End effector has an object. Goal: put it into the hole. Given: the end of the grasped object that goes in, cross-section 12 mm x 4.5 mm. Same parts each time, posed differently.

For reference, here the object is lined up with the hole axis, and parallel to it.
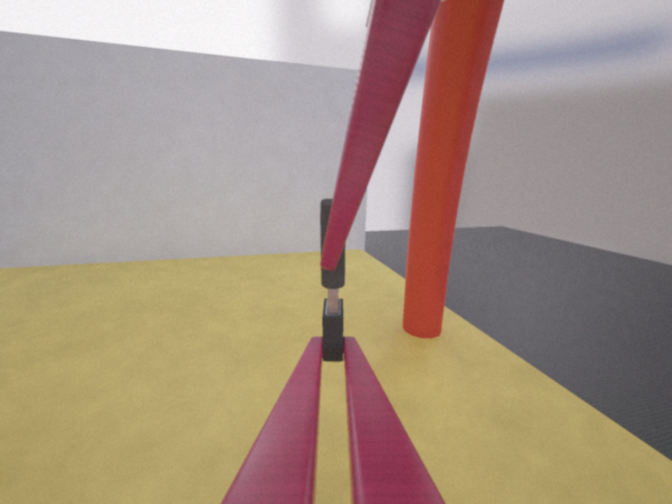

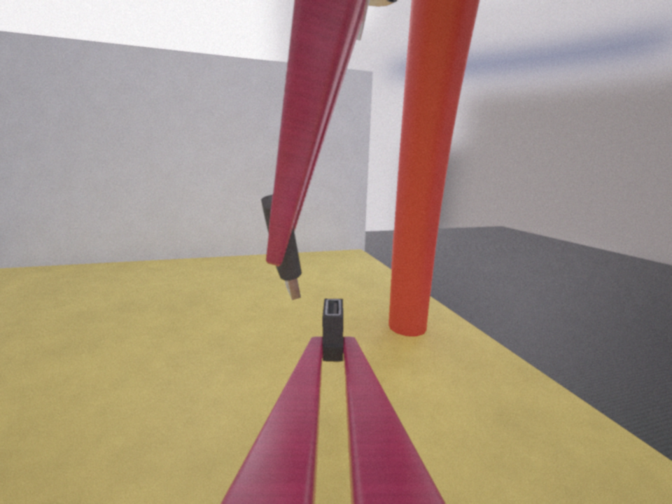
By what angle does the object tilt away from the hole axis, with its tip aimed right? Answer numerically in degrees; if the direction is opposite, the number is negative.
6

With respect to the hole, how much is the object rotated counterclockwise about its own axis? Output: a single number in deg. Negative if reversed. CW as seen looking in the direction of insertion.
21

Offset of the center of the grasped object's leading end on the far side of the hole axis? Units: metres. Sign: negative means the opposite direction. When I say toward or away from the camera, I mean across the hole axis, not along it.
0.013

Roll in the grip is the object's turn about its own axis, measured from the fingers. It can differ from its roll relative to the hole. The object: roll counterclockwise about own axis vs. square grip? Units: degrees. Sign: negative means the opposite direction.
21

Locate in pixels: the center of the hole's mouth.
[333, 306]

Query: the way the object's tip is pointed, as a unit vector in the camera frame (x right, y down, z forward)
[0.10, 0.85, 0.52]

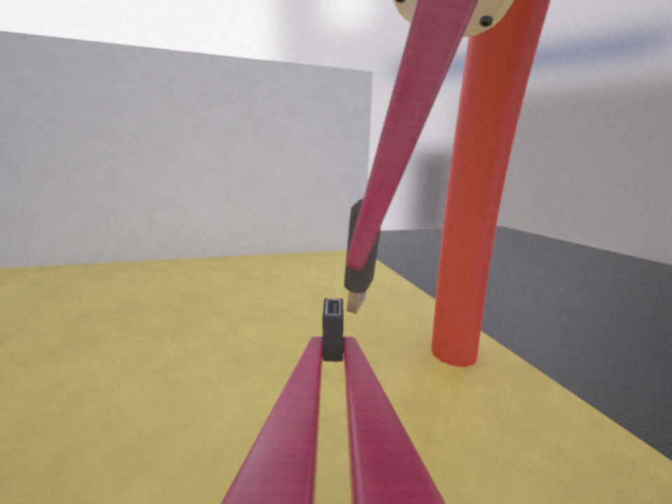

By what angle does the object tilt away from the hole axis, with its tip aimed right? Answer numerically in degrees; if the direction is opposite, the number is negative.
-4

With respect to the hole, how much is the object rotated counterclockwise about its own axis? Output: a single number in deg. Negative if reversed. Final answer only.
-22

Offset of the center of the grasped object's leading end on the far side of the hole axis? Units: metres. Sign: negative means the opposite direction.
0.000

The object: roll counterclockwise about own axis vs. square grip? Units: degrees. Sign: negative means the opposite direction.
-16

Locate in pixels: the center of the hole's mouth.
[333, 306]

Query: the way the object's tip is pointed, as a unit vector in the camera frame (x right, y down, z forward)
[-0.05, 0.86, 0.51]

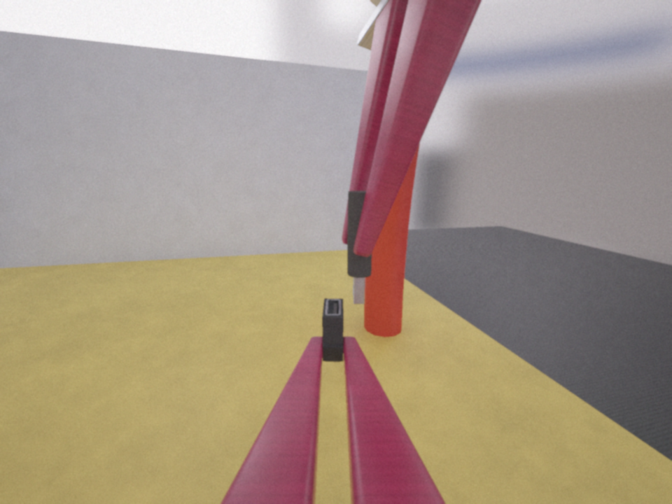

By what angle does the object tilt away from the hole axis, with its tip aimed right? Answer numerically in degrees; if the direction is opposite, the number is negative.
0

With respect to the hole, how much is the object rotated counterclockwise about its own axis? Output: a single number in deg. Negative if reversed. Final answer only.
-1

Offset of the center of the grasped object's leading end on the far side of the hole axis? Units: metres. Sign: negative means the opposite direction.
0.001

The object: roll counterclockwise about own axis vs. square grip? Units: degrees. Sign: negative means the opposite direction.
-13

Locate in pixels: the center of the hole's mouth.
[333, 306]

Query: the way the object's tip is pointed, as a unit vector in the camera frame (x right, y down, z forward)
[0.00, 0.97, 0.23]

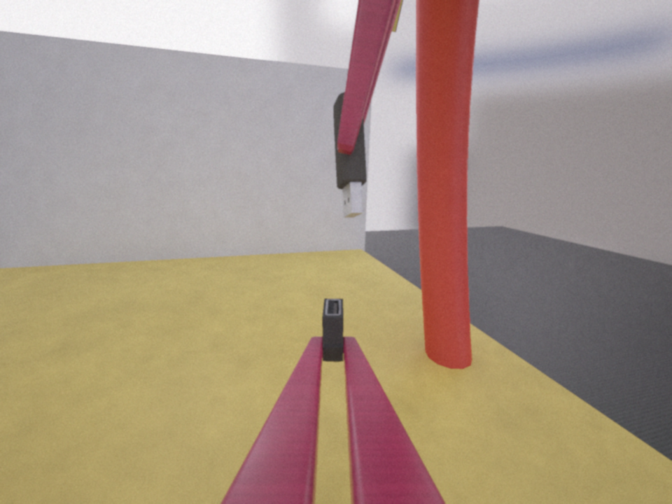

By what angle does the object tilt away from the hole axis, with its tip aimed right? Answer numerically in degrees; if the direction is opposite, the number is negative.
3

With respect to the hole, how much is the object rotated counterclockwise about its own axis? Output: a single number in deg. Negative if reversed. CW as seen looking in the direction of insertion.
15

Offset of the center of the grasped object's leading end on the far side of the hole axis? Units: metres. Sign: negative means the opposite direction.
0.001

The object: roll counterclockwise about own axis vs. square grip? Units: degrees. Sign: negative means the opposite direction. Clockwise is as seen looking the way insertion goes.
15

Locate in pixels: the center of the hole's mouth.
[333, 306]

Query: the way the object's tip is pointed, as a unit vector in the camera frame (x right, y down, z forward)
[0.05, 1.00, -0.02]

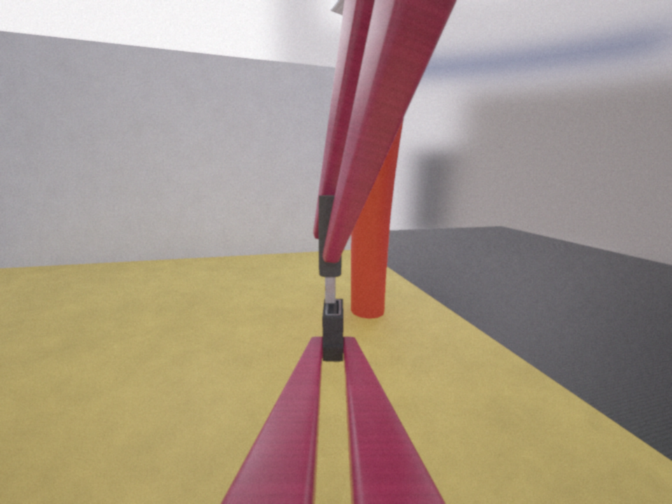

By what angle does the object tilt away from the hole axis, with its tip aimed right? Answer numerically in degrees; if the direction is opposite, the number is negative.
0

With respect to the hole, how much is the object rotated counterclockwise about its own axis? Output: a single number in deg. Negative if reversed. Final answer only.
3

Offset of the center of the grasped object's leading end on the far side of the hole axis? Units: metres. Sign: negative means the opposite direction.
0.006

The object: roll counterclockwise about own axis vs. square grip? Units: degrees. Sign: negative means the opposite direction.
-11

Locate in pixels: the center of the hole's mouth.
[333, 306]

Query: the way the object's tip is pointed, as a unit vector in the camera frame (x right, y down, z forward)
[0.00, 0.98, 0.20]

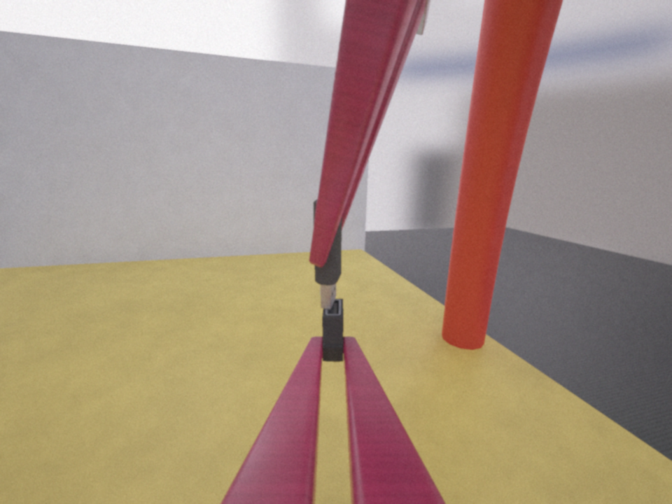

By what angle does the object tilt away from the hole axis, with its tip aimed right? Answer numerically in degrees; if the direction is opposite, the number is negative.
0

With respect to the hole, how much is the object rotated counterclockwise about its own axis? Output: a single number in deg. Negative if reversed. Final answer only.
-11

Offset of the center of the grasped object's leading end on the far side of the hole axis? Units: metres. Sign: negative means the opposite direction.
0.004

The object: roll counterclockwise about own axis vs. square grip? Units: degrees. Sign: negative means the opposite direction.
0

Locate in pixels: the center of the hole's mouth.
[333, 306]

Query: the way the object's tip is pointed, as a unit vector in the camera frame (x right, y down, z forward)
[0.00, 0.94, 0.35]
